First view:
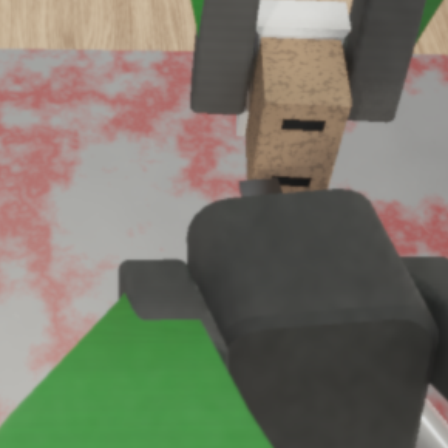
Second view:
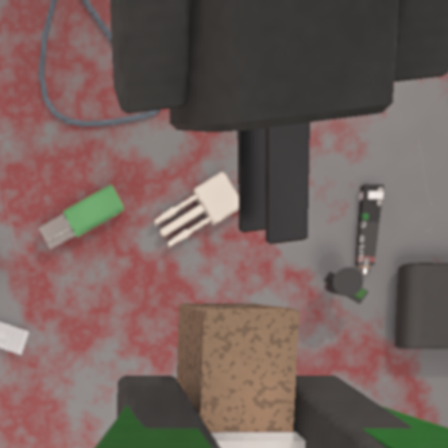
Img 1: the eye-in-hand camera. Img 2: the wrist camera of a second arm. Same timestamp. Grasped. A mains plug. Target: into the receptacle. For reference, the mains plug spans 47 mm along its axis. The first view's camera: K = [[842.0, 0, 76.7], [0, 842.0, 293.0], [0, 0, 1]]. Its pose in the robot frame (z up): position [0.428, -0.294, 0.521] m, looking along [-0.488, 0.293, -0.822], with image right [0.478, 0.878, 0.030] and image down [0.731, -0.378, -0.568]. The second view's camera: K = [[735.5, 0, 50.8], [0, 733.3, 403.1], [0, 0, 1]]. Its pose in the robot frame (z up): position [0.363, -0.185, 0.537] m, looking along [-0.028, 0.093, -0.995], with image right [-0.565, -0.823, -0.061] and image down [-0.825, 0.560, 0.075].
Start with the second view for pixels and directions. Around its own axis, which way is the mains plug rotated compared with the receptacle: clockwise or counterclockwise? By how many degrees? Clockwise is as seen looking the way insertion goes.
5° counterclockwise

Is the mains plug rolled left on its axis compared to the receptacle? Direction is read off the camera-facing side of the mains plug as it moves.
no

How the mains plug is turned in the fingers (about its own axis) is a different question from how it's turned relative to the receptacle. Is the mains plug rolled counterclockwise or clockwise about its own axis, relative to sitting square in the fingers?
counterclockwise

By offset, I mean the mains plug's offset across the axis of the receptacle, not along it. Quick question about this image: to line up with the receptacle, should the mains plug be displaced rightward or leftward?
It should be displaced leftward.

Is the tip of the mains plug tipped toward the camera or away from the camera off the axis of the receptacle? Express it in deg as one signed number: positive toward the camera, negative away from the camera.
-13

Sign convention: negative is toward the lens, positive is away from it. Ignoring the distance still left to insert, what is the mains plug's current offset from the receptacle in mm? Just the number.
5.7

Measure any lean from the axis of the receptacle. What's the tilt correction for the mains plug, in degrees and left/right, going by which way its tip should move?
3° left

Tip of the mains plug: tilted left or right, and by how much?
Right by 3°
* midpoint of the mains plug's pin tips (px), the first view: (256, 214)
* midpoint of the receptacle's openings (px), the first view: (296, 154)
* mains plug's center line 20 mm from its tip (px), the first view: (278, 284)
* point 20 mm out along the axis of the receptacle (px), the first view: (304, 236)
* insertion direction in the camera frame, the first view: [0.11, -0.76, 0.64]
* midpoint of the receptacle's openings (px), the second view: (233, 305)
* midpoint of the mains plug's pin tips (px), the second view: (271, 236)
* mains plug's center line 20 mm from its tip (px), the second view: (271, 107)
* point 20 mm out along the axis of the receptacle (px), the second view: (239, 178)
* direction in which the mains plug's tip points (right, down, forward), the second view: [0.11, 0.92, 0.37]
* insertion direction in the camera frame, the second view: [0.00, 0.99, 0.17]
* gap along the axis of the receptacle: 11.4 mm
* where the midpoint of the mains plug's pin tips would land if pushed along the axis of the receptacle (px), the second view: (268, 305)
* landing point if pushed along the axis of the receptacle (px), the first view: (254, 170)

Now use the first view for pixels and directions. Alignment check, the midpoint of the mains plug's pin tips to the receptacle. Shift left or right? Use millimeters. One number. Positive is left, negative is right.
-7.5

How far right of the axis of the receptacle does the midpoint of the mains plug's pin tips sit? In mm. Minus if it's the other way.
-7.5
